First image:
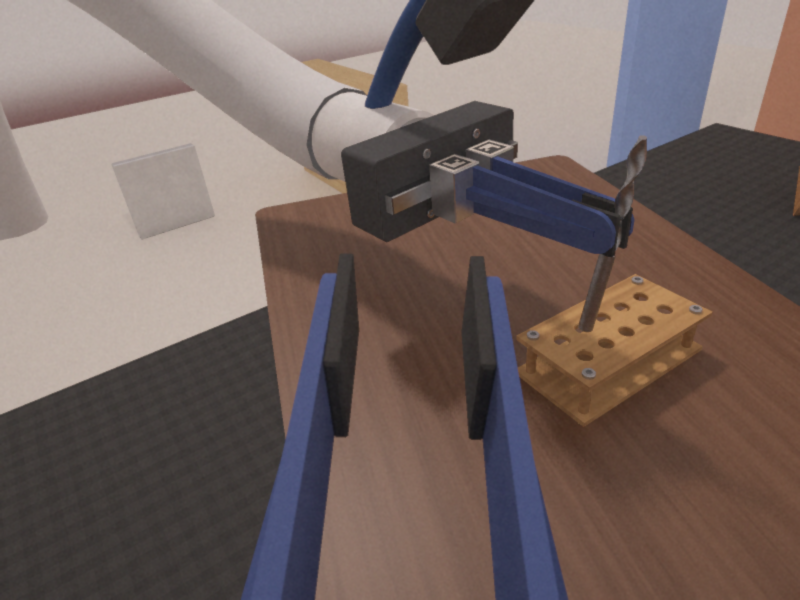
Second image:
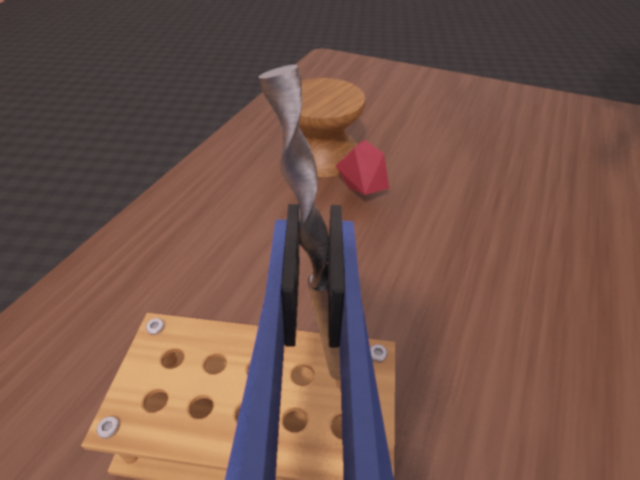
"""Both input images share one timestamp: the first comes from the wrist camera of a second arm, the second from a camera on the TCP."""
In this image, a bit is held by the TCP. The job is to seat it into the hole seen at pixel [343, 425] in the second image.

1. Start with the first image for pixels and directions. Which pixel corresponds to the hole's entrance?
(561, 339)
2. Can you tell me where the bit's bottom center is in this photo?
(585, 329)
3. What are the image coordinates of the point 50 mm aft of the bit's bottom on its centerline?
(615, 226)
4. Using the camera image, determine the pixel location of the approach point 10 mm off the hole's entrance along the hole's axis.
(563, 322)
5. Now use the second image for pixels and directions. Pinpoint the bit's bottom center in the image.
(340, 371)
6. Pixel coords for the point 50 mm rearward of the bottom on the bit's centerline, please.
(313, 240)
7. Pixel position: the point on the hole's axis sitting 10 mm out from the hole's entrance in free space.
(345, 410)
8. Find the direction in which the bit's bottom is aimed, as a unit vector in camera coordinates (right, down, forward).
[0.15, 0.75, 0.65]
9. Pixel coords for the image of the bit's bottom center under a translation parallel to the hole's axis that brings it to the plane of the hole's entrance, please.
(339, 390)
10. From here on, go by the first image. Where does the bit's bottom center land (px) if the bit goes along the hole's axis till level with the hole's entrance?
(582, 348)
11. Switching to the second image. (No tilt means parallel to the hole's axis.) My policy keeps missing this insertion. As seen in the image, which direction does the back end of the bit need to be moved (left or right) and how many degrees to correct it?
Right, 9 degrees
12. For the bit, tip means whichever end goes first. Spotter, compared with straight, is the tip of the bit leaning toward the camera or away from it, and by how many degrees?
Toward the camera, 3°
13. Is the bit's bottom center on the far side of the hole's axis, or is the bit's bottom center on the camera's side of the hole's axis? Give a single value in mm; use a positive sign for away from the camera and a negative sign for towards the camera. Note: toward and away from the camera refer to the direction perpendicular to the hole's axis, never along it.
+10.5
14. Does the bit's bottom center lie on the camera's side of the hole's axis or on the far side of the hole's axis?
far side
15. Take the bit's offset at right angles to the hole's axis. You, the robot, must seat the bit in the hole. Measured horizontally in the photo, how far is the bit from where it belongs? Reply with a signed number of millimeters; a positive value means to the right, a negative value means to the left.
-2.2 mm
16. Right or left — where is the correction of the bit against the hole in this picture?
Right
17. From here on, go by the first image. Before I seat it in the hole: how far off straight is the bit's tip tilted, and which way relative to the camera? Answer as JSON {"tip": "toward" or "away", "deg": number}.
{"tip": "toward", "deg": 5}
